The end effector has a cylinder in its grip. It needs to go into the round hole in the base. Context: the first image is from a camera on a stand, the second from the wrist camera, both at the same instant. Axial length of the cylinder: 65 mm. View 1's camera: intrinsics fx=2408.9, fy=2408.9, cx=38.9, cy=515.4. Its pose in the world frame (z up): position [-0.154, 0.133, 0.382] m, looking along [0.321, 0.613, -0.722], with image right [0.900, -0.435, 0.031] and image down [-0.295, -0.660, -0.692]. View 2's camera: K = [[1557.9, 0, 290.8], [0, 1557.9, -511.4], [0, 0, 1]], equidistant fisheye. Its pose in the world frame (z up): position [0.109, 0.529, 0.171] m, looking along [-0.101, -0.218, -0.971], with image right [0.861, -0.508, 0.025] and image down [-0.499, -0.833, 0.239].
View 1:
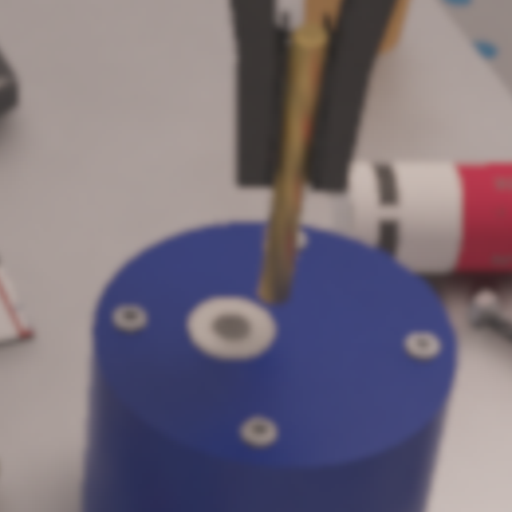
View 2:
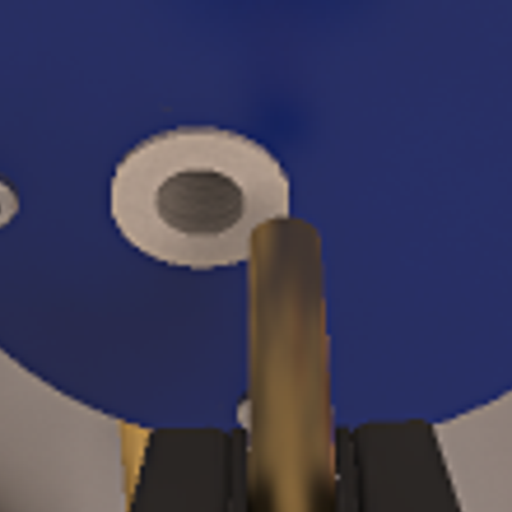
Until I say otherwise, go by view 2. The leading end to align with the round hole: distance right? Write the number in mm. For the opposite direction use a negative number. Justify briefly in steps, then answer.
Leading end at (284, 239), round hole at (199, 203)
Gap along the axis ≈ 7.5 mm
Pushed straight in, it lands at (282, 189)
Its miss has a component of 83.0 px right
Scale that way ≈ 10.4 px/mm
Offset = 83.0 / 10.4 = 8.0 mm
=> -8.0

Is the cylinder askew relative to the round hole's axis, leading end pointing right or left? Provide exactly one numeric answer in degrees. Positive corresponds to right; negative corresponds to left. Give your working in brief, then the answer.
Leading end at (284, 239)
30 mm back along its center line: (292, 481)
If it were straight, that would be at (292, 481)
The difference has a component of 0.0 px right
At about 13.04 px/mm, that's 0.0 / 13.04 = 0.0 mm
Its tail end leans asin(0.0 / 30) = 0° that way
=> 0

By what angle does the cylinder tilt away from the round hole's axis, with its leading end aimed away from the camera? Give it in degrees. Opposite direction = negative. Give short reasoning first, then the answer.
If it were straight, the cylinder would be seen about 41° from end-on
It's seen about 41° from end-on
Its tail end leans 41 - 41 = 0°
=> 0

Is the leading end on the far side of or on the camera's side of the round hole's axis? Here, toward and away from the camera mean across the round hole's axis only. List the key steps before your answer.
View 2: leading end at (284, 239), round hole at (199, 203)
View 1: leading end at (274, 296), round hole at (231, 326)
Let g be the gap along the axis, d the offset away from view 2's camera, and s the offset to the right in view 2
s ≈ 8.0 mm
In view 2 it looks 3.1 mm out along the axis: 0.64 g + 0.76 d - 0.03 s = 3.1
In view 1 it looks 7.0 mm out along the axis: 0.75 g - 0.66 d + 0.02 s = 7.0
Solving: g = 7.5 mm, d = -1.9 mm
=> camera's side
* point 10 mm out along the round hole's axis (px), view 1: (236, 289)
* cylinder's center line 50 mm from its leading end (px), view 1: (301, 96)
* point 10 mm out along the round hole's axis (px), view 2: (197, 270)
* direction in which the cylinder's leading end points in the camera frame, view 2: [-0.02, -0.24, 0.97]
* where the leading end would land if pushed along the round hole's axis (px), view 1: (270, 324)

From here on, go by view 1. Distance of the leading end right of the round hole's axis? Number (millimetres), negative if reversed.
7.9

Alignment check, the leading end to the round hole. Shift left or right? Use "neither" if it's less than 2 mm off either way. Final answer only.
left
